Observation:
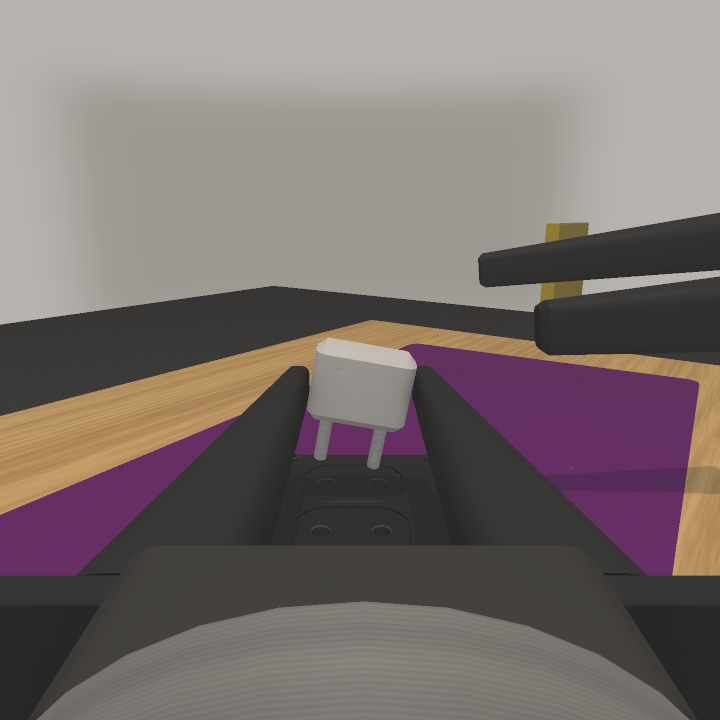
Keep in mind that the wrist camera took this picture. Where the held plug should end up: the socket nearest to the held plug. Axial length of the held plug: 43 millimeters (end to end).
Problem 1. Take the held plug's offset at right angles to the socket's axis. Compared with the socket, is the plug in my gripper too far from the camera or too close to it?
It's too close to the camera.
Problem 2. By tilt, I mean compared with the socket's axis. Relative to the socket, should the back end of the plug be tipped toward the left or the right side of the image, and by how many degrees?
Toward the left side, 10.2 degrees
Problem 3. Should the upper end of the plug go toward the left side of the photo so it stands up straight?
Yes
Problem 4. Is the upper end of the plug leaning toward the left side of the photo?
No
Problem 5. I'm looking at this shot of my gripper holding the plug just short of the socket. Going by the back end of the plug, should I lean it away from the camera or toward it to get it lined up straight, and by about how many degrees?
Away from the camera, 2.7°
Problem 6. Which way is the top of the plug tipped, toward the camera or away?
toward
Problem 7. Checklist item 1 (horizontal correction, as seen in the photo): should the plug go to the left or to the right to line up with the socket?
Right
